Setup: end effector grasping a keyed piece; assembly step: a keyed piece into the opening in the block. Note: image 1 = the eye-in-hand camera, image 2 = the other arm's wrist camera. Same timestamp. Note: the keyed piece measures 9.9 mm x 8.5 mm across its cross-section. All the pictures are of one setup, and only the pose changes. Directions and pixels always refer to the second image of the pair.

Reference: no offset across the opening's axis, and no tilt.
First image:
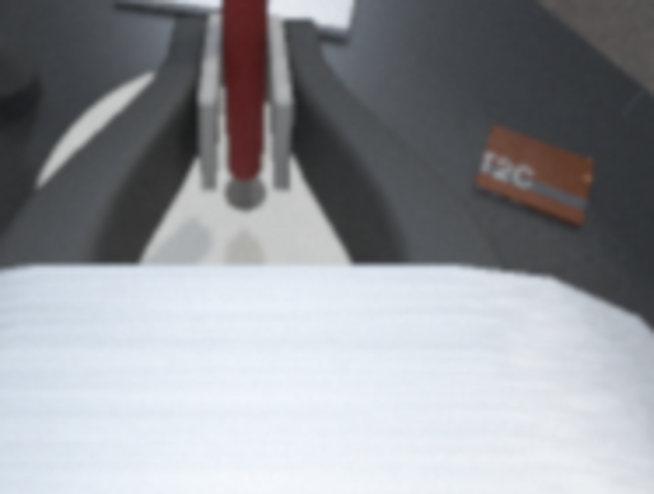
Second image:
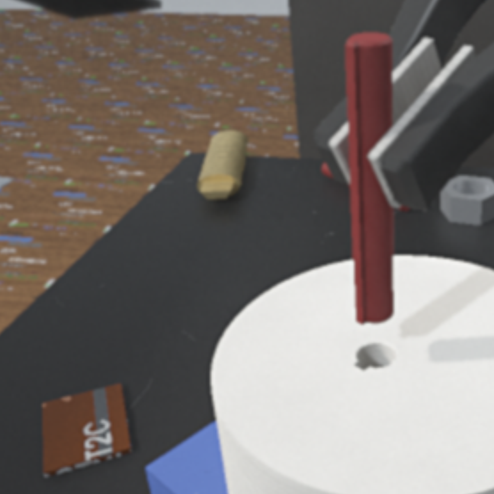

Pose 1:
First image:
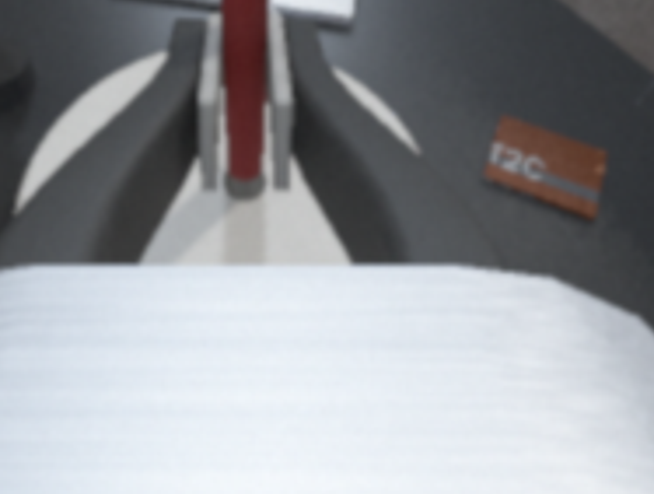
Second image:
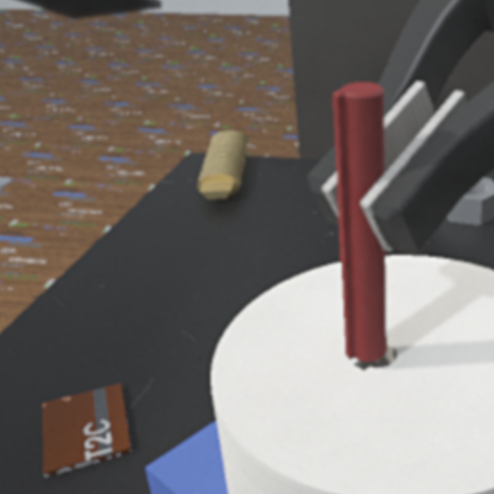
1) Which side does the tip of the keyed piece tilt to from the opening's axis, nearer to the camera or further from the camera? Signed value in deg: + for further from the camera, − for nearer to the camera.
0
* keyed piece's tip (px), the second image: (368, 352)
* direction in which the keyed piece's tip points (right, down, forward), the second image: [0.01, 0.88, 0.47]
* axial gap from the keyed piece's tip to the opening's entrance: 0.0022 m

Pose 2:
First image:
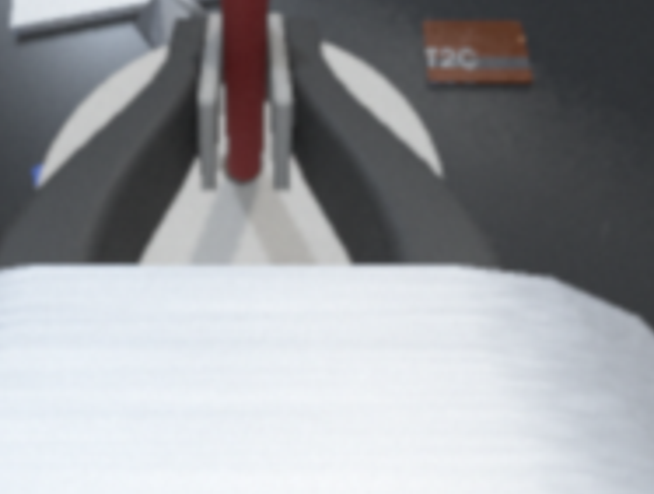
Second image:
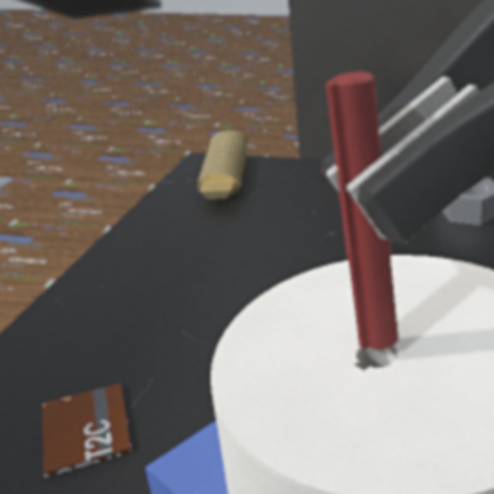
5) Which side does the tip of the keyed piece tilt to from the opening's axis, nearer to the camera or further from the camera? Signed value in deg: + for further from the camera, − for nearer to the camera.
-4
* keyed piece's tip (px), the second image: (381, 341)
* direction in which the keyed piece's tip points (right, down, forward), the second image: [0.09, 0.91, 0.41]
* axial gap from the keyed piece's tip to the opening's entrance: 0.0026 m
